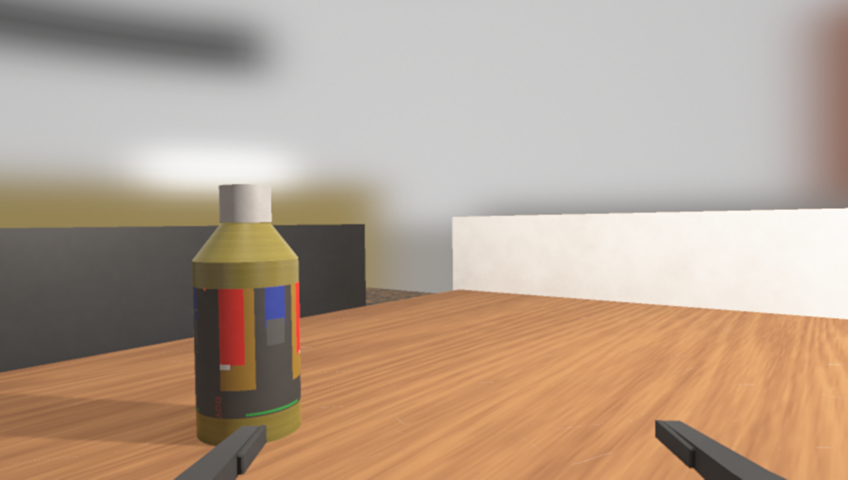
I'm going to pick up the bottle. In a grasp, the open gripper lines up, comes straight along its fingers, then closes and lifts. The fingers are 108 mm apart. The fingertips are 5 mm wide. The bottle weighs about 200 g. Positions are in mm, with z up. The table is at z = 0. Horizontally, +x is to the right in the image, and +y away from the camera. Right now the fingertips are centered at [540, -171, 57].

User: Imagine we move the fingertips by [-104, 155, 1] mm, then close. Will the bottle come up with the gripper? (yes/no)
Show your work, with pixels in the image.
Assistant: Open fingertips: [160, 328] and [352, 326]
Their height above the table: 58 mm
Way in: clear.
The fingers overlap it by 24 mm from their tips.
Width at the pads: 56 mm
Once gripped, the pads press on it about 10° from head-on.
Weight: about 200 g
Center of mass: [248, 327]
The pads can hold that.
Answer: yes
